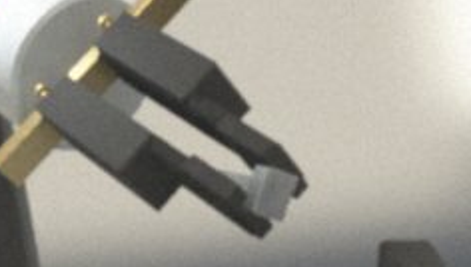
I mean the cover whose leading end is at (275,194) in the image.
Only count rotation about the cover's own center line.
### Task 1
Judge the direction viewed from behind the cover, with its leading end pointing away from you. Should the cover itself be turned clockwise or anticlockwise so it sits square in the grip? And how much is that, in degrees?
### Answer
anticlockwise, 22°
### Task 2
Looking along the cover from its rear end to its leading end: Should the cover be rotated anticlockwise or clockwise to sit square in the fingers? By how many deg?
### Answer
anticlockwise, 22°
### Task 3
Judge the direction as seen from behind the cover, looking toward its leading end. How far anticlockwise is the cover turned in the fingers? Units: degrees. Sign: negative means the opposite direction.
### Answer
-22
